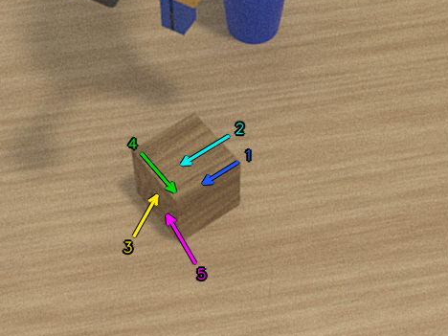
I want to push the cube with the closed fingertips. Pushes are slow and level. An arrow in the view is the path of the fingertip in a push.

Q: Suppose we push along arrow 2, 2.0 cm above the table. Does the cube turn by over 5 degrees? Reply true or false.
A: true
